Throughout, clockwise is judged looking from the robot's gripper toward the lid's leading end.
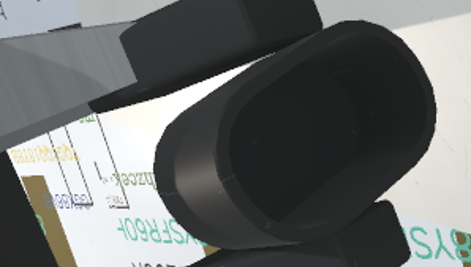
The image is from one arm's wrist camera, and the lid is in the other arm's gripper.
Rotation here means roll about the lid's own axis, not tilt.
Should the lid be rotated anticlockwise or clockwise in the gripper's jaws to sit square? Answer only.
anticlockwise

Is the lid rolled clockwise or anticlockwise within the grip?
clockwise
